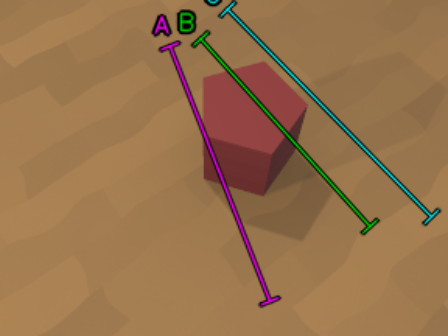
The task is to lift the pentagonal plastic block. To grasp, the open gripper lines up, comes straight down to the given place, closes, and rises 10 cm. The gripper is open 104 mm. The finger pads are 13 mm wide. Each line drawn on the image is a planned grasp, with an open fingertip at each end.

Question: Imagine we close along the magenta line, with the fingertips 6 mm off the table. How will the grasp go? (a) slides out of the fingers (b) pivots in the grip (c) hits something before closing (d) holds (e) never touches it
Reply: d
